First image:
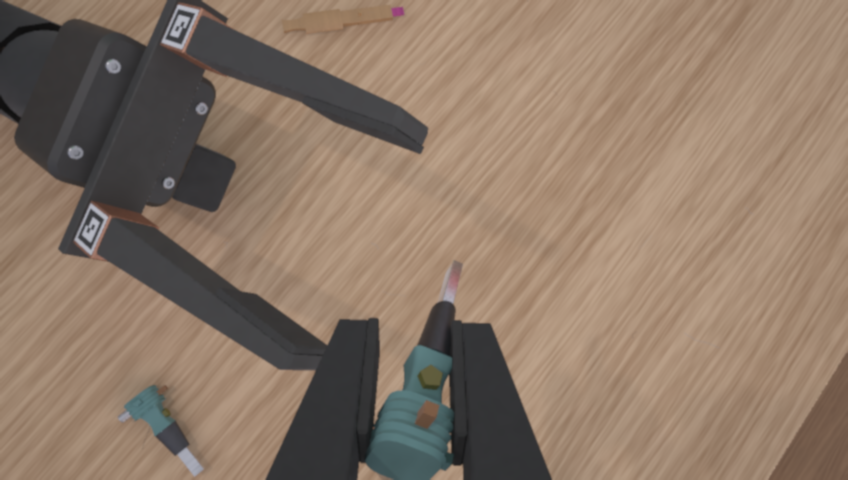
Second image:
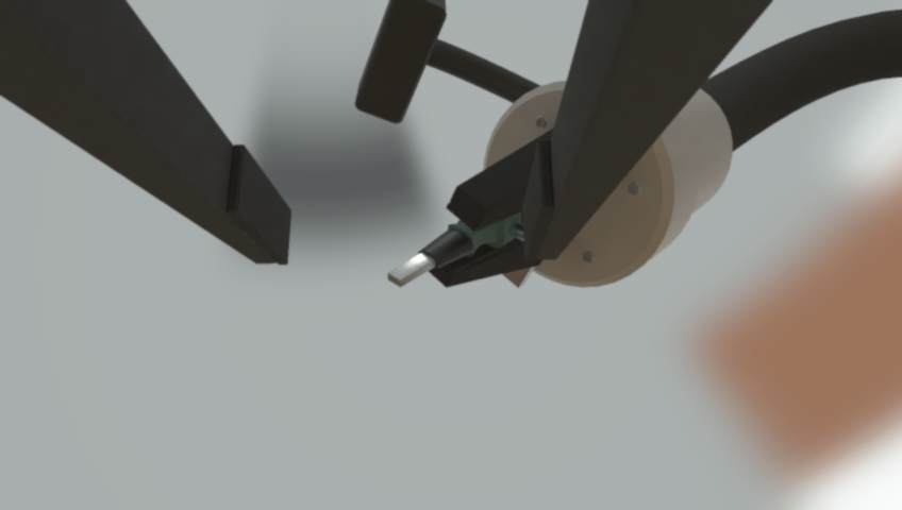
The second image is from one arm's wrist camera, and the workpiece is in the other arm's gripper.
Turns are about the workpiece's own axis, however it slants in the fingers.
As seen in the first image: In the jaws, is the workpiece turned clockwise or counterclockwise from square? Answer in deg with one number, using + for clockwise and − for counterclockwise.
17
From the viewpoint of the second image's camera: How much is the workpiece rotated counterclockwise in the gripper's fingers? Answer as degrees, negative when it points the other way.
17
